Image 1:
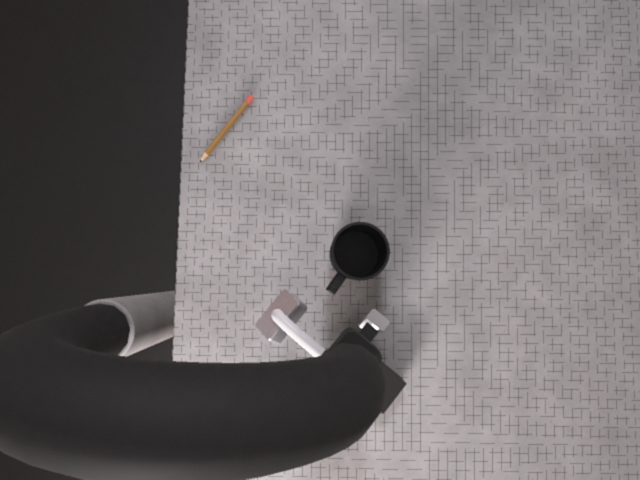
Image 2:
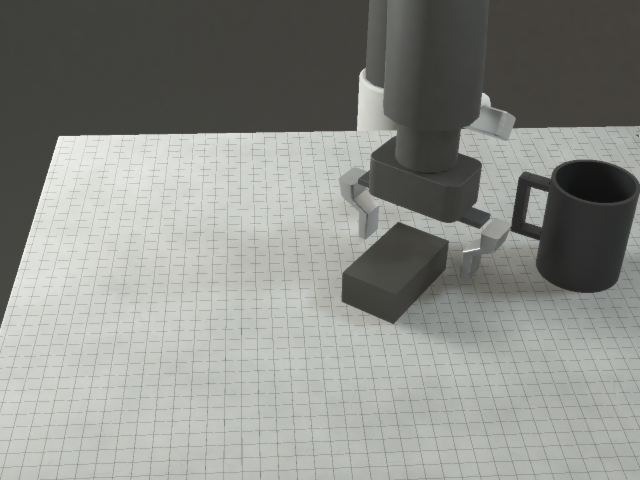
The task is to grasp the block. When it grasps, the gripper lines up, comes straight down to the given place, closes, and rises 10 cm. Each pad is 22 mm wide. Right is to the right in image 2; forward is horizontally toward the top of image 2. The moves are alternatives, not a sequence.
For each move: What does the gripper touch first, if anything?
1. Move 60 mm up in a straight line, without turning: Nothing
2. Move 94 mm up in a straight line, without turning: Nothing
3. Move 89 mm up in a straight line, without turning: Nothing
